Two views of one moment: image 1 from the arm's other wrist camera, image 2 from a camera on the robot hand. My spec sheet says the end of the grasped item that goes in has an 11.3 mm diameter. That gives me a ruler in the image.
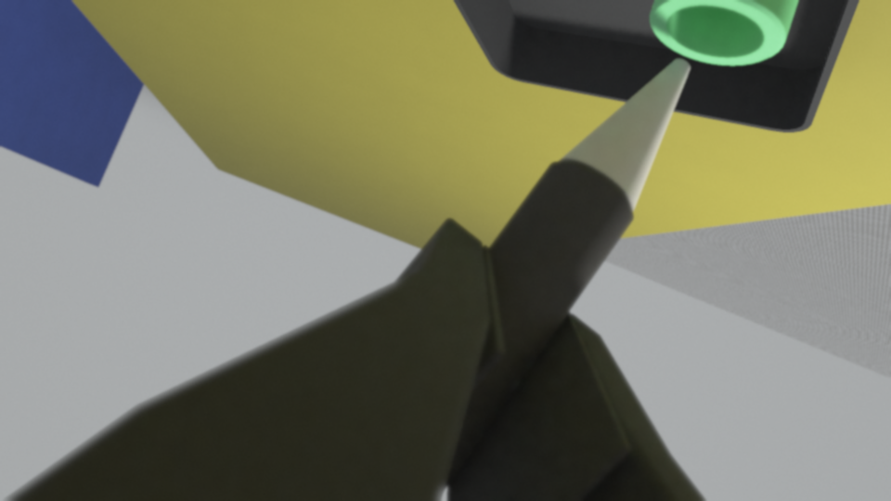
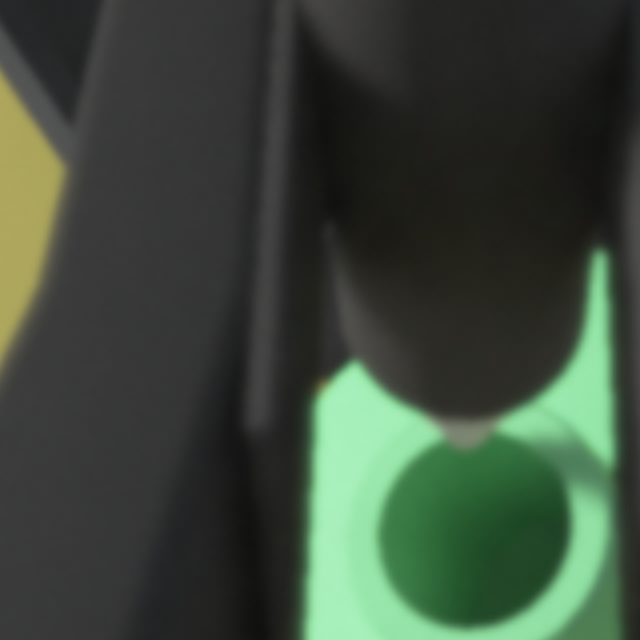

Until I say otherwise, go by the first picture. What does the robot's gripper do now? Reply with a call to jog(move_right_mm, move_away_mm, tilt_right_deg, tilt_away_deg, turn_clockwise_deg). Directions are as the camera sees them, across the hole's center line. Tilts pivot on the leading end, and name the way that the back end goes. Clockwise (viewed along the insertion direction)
jog(2.4, -4.5, 15, 7, 0)
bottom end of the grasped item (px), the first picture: (682,64)
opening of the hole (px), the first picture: (713,32)
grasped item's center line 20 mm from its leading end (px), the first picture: (597,182)
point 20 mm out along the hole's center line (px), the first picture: (664,180)
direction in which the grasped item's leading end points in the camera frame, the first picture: [0.59, -0.79, 0.15]
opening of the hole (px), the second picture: (474,529)
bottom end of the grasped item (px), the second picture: (465,429)
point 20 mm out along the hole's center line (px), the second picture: (365,435)
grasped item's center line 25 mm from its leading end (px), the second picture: (464,280)
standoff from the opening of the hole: 2.8 mm
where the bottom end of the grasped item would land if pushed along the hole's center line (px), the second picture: (478,442)
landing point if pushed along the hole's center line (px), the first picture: (688,45)
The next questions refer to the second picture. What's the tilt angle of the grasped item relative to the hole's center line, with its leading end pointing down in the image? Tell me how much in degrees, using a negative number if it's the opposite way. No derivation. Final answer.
1
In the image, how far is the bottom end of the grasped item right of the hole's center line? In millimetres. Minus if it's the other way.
0.3
